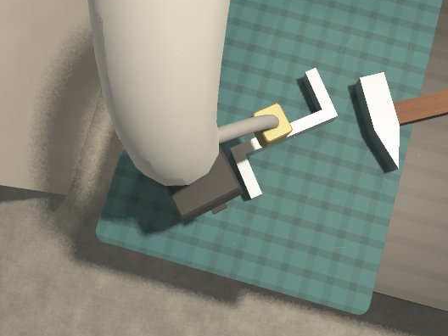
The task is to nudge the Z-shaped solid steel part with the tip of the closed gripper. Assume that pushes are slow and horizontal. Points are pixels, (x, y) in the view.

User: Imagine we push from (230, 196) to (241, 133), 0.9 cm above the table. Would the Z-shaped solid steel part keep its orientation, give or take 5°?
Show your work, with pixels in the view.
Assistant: In the view, it goes mostly up.
The center of mass is at (283, 134).
The push's line passes left of the center of mass.
Pushing up, left of the center of mass, turns it clockwise.
Answer: No
